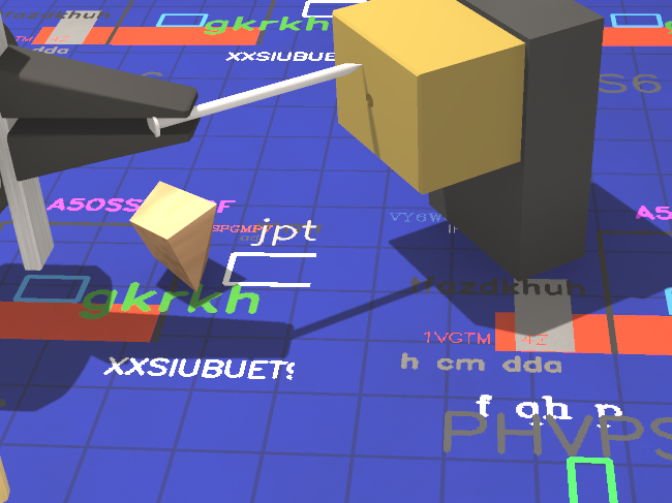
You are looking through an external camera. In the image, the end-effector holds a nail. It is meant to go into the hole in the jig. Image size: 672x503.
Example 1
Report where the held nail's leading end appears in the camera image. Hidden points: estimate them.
[361, 64]
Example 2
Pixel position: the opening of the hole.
[369, 100]
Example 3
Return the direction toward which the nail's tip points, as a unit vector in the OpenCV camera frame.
[0.87, -0.31, 0.38]
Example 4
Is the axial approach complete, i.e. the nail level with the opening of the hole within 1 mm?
yes
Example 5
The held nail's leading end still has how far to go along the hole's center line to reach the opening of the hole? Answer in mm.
0.2 mm
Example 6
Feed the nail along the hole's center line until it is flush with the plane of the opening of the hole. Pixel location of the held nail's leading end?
[362, 64]
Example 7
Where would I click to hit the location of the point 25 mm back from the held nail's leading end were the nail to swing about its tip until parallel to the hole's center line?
[290, 85]
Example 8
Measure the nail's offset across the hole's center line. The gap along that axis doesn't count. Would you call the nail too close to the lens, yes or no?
Yes
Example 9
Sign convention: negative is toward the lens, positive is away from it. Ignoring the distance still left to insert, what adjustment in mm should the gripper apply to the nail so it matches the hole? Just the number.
2.0
